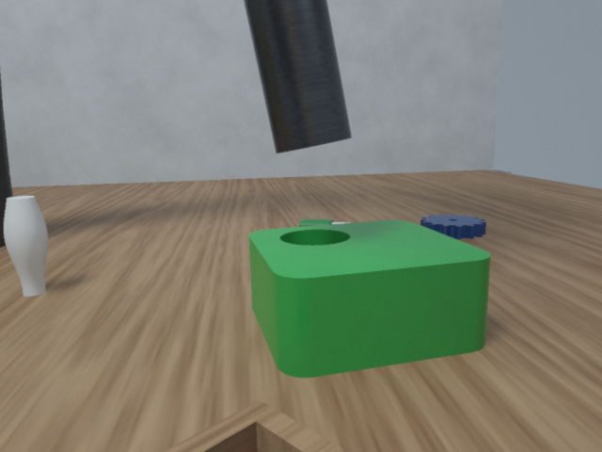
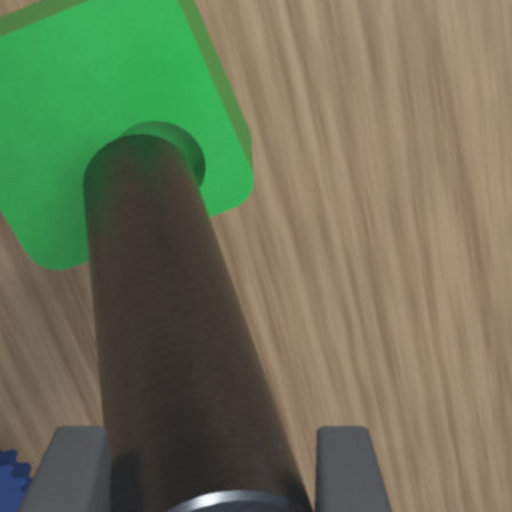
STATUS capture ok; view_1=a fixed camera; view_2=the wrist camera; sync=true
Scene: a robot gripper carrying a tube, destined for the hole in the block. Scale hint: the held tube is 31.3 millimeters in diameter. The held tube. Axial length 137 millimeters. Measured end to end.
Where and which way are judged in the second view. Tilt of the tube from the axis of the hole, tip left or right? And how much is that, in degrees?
left, 10°

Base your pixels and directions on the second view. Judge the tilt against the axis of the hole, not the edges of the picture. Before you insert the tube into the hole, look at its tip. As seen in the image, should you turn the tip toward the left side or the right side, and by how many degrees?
The right side, 10 degrees

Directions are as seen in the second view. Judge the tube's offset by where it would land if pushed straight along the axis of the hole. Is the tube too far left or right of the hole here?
left

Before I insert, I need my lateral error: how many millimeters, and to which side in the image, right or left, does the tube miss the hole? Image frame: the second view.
4 mm, left

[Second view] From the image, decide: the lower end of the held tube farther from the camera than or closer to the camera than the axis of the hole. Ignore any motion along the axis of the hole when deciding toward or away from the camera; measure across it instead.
closer

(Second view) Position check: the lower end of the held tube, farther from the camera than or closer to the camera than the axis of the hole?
closer

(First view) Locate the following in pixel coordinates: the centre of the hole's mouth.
(315,236)

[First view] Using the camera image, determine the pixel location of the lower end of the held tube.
(313,145)

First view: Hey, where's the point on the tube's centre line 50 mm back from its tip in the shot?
(288,16)

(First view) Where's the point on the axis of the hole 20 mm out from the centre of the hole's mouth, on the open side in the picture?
(314,192)

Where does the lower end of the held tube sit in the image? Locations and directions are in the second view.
(139,186)

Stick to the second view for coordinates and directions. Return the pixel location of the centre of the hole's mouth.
(157,166)

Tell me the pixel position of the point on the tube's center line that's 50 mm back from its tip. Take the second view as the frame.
(159,276)

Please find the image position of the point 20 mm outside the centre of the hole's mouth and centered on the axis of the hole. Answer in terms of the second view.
(152,192)

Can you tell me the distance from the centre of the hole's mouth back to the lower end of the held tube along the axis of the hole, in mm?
41 mm

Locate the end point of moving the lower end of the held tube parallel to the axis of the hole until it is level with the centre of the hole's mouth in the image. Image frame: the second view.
(150,131)

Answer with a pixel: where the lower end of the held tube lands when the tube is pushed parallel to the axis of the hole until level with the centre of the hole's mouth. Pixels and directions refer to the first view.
(315,243)

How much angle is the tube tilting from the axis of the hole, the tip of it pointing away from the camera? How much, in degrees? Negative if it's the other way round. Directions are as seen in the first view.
-1
